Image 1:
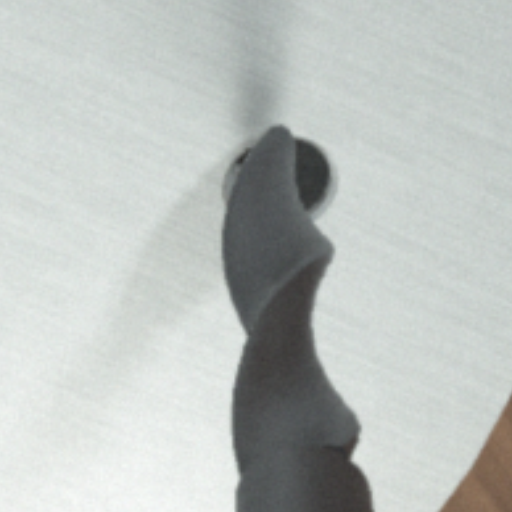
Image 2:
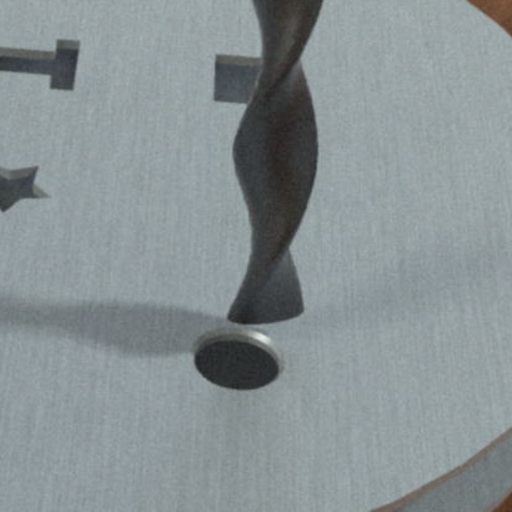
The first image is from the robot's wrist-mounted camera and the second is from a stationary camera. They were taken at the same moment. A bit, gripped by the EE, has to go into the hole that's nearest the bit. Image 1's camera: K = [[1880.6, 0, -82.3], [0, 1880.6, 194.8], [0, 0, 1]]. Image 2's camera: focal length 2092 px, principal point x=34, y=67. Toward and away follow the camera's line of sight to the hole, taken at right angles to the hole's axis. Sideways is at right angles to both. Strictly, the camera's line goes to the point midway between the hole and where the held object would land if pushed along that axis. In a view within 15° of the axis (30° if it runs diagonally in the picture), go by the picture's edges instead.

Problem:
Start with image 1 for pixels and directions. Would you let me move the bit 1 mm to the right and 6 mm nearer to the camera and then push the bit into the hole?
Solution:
No. That move goes the wrong way. Tilt the bit's tail end 6.4° to the right and 2.8° further from the camera, pivoting on its leading end. Shift the bit 1 mm to the right and 6 mm further from the camera. Then push it straight in.
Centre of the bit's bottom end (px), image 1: x=270, y=169
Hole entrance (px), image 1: x=280, y=185
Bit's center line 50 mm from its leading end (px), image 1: x=296, y=430
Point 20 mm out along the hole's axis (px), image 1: x=311, y=277
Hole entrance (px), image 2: x=237, y=358
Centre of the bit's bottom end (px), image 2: x=265, y=313
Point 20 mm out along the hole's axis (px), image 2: x=250, y=253
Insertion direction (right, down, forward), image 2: [-0.04, 0.84, 0.54]
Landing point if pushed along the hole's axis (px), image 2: x=262, y=339
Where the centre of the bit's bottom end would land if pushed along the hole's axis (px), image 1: x=262, y=147
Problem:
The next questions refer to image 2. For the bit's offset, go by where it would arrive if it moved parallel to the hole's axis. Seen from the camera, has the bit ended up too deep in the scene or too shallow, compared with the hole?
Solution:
Too deep
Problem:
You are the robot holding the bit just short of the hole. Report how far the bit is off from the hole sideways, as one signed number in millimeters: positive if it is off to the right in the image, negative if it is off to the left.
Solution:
+3 mm
